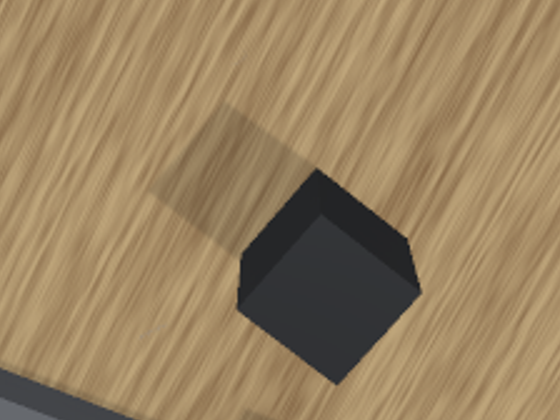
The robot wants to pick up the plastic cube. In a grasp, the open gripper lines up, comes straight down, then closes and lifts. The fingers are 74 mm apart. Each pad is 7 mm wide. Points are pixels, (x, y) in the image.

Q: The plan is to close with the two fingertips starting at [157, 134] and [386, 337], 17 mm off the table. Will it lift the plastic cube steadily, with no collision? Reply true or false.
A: true
